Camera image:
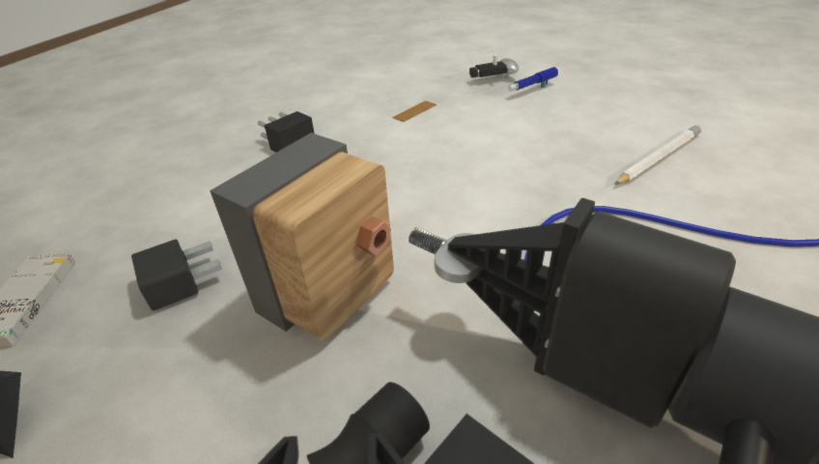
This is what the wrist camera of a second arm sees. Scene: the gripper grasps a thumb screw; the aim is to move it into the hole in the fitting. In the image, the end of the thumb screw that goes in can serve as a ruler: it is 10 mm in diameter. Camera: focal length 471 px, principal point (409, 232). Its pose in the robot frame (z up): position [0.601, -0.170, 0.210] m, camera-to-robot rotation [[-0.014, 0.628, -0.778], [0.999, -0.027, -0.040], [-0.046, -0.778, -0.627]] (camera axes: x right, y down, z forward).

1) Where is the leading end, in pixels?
(413, 235)
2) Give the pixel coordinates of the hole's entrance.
(380, 239)
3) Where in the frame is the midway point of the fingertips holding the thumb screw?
(451, 250)
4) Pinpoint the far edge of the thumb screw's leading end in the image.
(416, 236)
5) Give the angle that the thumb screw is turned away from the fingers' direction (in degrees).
2 degrees
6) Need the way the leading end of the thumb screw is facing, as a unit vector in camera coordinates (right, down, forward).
[-0.82, -0.36, 0.45]
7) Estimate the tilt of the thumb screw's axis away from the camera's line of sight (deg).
64 degrees
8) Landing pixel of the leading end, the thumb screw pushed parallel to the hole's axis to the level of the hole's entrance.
(394, 227)
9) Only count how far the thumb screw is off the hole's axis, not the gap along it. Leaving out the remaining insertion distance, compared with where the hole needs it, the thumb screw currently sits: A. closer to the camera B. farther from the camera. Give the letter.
B
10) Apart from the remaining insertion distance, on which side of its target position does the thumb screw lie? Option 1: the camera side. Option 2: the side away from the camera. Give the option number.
2
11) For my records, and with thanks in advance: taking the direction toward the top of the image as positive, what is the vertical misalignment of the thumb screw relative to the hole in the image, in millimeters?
+9 mm
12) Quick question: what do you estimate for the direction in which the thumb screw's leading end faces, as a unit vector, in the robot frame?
[-0.57, -0.82, 0.03]
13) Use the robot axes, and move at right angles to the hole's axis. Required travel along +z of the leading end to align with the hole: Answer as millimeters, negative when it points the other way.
+1
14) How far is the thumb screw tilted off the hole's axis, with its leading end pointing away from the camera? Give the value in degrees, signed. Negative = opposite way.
-1
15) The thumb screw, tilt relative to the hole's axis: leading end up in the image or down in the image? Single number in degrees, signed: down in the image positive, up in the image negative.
-1
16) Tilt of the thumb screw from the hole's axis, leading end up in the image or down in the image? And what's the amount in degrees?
Up, 1 degree
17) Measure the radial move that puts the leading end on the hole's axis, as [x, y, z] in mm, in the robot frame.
[10.6, -7.3, 0.8]
